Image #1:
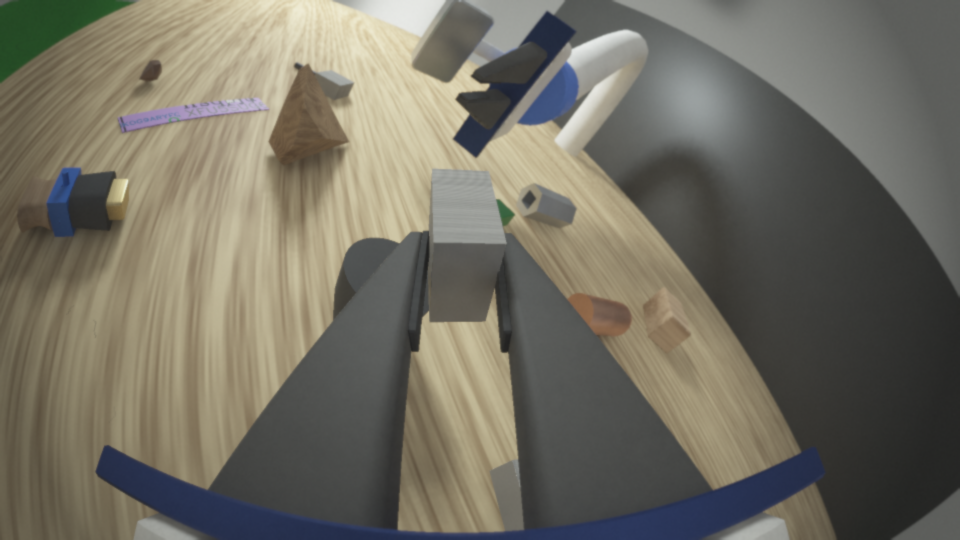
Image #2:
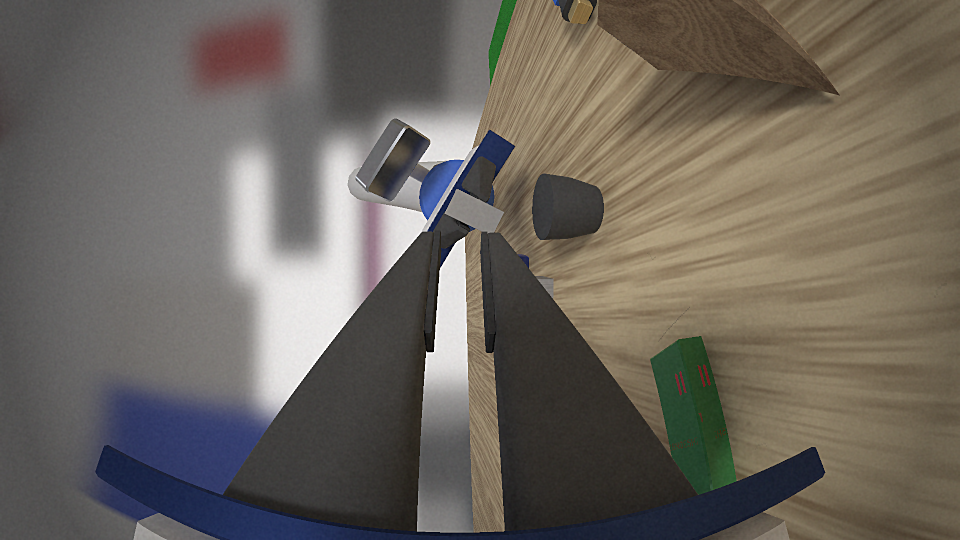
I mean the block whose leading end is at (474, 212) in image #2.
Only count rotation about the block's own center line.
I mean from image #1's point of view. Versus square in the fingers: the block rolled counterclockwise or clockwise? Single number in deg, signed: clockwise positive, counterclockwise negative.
5
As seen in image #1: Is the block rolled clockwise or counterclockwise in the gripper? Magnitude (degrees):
5 deg clockwise
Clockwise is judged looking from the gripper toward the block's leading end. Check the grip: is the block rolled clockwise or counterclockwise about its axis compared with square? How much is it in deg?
5 deg clockwise
